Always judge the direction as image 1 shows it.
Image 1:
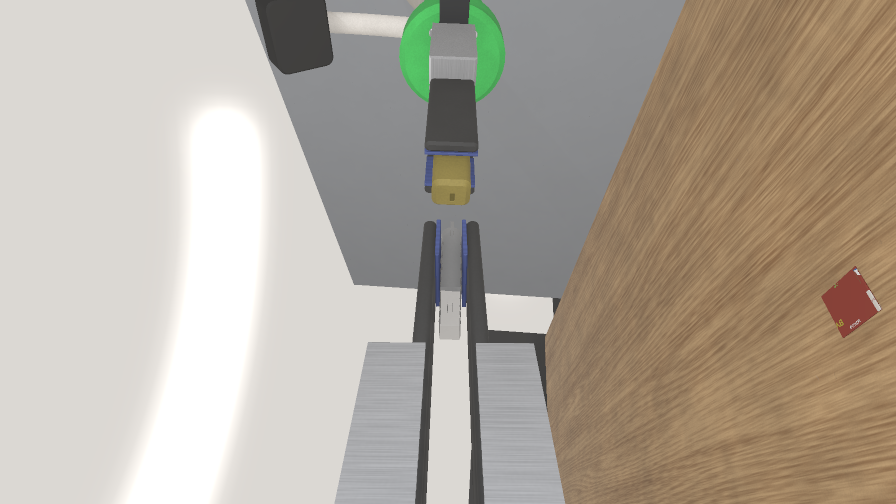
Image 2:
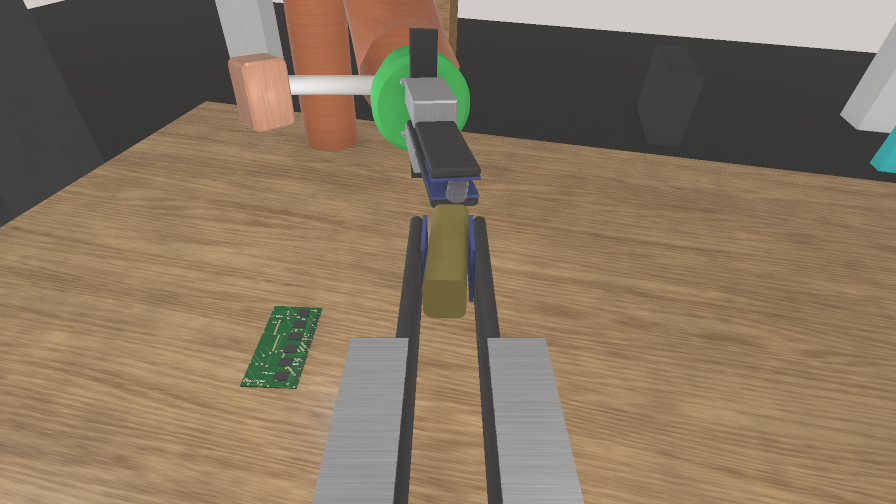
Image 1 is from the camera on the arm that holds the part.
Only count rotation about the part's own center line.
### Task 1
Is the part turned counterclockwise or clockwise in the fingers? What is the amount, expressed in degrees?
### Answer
0 degrees

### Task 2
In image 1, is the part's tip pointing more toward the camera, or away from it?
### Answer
Away

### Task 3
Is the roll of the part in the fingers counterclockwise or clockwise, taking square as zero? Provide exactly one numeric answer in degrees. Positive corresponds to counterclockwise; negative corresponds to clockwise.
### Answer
0
